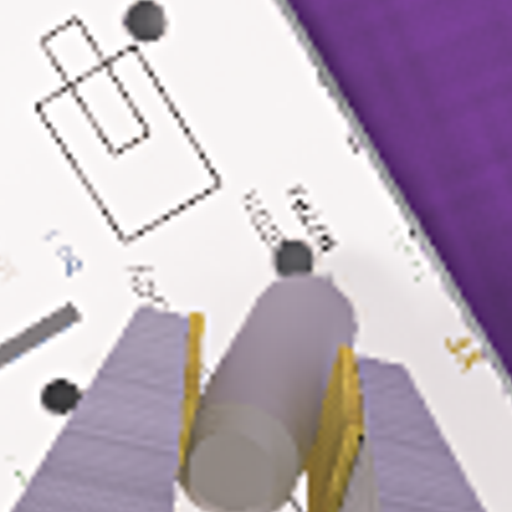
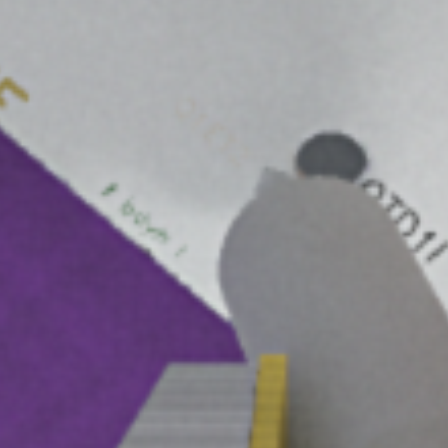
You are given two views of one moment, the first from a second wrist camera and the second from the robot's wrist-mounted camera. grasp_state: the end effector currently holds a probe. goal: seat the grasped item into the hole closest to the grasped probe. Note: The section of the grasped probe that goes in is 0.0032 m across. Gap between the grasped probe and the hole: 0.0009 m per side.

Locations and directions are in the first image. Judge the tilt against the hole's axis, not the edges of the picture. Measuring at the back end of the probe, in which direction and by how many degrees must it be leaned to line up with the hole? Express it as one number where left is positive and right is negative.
-14°

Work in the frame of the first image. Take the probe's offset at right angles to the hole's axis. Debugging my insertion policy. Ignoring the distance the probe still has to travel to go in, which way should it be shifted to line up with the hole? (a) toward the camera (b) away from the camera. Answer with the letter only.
a

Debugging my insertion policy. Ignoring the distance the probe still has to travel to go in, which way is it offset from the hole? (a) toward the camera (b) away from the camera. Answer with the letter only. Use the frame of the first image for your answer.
b

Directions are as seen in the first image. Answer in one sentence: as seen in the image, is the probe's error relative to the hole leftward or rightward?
Its error is rightward.
